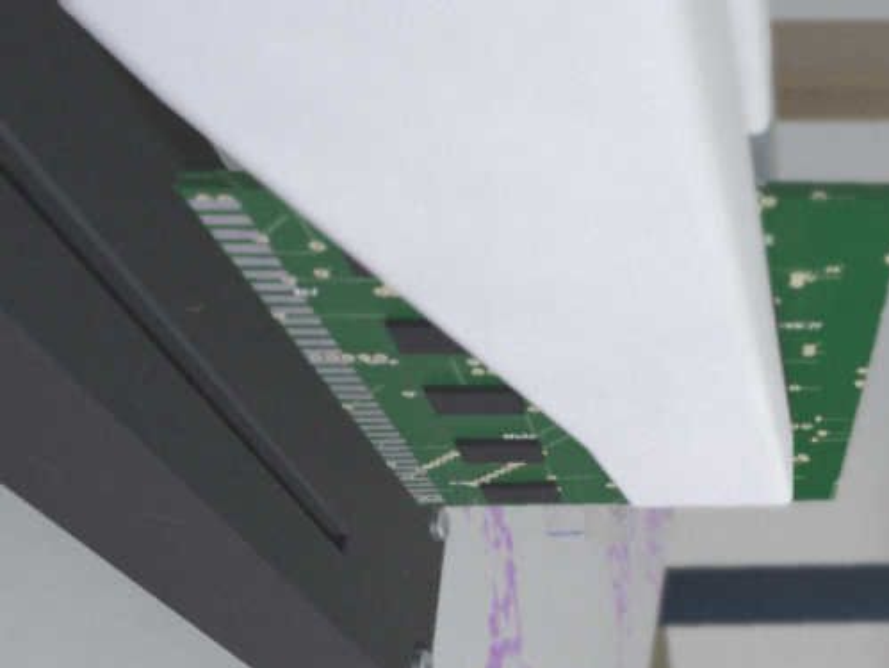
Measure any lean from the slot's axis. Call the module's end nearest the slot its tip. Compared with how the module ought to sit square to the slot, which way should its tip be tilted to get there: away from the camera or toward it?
Away from the camera
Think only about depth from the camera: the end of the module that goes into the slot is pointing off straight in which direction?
Toward the camera
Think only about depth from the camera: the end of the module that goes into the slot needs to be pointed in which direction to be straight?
Away from the camera
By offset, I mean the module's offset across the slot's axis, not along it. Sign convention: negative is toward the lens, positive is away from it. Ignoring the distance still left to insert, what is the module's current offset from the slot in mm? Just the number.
1.4
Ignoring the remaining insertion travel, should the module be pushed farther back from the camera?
No.
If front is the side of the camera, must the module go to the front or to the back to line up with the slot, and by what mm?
To the front, 1.4 mm.
